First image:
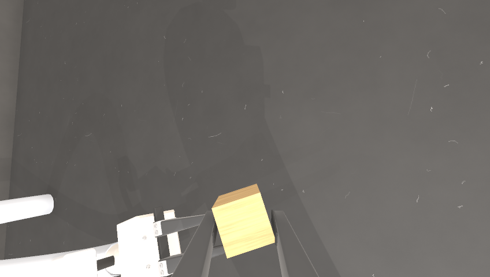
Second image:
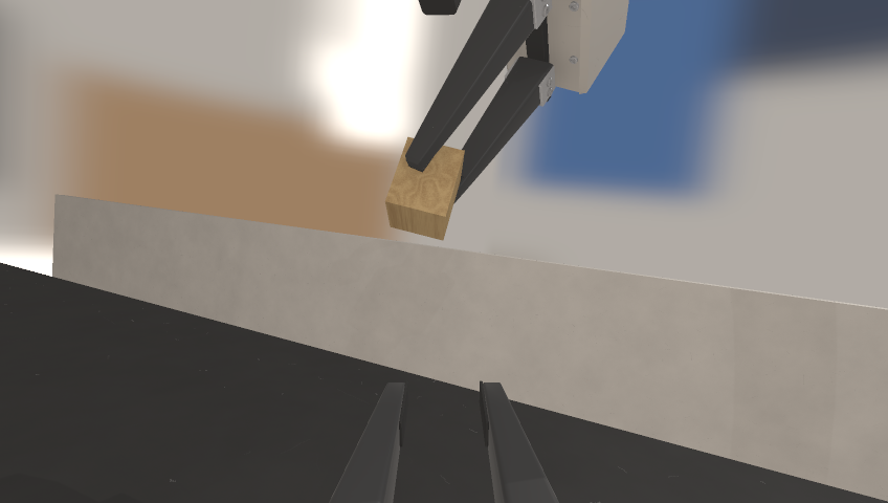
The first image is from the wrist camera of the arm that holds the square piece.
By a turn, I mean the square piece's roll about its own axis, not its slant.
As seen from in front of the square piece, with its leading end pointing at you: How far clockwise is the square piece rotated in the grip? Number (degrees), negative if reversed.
+18

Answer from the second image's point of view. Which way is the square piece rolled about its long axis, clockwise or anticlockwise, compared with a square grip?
Clockwise

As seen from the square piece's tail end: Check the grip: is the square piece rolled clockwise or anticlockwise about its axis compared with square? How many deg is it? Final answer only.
Anticlockwise, 18°

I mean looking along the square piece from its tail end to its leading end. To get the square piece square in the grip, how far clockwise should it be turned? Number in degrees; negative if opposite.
+18
